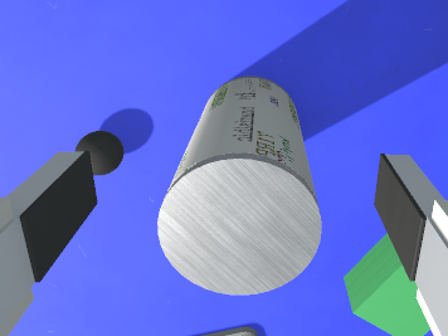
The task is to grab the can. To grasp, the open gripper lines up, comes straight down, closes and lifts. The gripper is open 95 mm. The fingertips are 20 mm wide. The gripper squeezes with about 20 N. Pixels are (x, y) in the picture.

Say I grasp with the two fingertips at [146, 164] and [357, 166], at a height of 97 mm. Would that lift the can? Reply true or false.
true
